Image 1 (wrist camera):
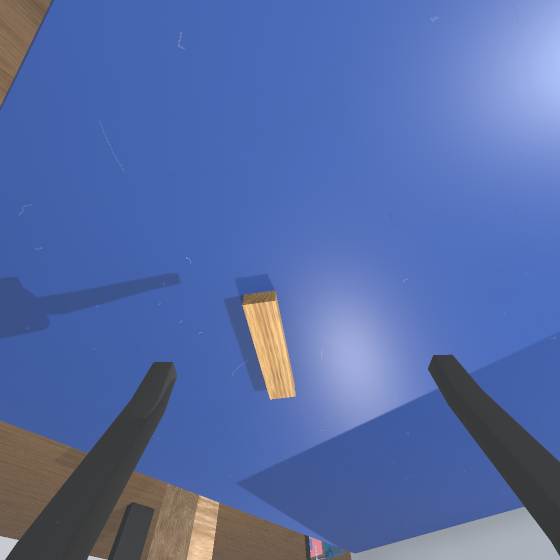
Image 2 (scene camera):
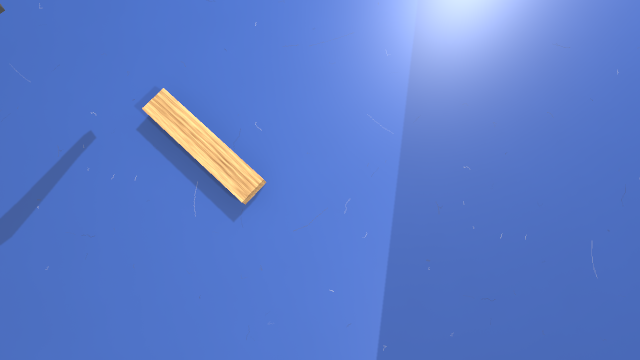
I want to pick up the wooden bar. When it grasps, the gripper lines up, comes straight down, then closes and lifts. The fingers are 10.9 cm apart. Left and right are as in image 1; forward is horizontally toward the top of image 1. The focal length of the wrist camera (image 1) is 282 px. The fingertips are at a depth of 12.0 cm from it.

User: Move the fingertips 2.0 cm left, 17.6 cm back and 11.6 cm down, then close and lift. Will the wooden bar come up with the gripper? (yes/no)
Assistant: yes

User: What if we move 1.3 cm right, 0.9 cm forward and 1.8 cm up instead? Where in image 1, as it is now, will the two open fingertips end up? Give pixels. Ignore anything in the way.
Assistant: [193, 392] and [498, 384]

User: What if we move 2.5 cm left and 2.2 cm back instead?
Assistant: [131, 401] and [364, 394]

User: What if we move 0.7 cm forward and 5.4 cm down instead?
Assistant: [200, 283] and [389, 279]

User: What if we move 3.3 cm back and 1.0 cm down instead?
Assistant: [193, 394] and [402, 389]
